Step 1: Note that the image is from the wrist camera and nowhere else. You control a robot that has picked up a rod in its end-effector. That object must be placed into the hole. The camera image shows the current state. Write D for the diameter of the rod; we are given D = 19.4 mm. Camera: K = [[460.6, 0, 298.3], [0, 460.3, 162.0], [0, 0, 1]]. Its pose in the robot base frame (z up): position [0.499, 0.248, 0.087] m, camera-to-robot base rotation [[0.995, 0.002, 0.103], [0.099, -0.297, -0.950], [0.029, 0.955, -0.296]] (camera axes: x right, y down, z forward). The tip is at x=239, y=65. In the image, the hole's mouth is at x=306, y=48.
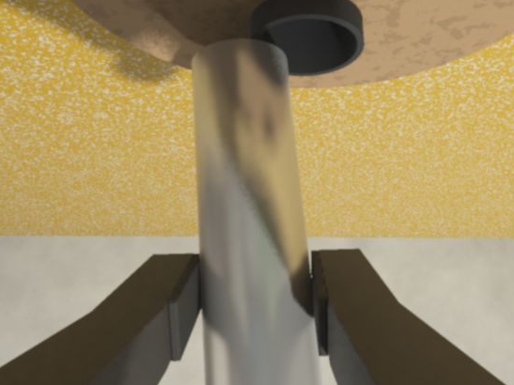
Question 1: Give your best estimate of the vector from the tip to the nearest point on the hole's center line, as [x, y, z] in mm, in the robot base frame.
[13.1, 5.4, 0.0]
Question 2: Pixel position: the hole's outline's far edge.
x=303, y=73
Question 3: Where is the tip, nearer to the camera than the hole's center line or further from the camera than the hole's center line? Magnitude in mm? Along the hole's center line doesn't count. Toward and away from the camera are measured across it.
5 mm further
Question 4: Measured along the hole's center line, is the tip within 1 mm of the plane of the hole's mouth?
yes
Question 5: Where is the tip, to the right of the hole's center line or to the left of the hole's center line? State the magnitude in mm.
13 mm left
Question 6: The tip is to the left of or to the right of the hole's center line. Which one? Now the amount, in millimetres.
13 mm left
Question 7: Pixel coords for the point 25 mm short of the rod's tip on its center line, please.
x=248, y=182
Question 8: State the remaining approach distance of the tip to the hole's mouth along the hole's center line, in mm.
1 mm
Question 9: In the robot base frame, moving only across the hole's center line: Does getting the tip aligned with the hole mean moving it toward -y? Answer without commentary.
no
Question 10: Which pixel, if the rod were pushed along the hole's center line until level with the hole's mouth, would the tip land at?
x=239, y=61
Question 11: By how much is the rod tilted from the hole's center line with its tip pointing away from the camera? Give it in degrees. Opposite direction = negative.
0
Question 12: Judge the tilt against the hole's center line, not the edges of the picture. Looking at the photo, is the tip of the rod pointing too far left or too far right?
It's pointing too far left.
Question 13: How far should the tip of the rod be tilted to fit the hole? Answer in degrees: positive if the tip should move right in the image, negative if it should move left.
+4°
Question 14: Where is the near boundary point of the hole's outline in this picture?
x=310, y=18
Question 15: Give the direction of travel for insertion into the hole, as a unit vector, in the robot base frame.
[0.00, 0.00, -1.00]
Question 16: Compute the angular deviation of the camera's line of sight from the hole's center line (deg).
59
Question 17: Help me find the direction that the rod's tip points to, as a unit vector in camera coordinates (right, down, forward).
[-0.11, -0.95, 0.30]
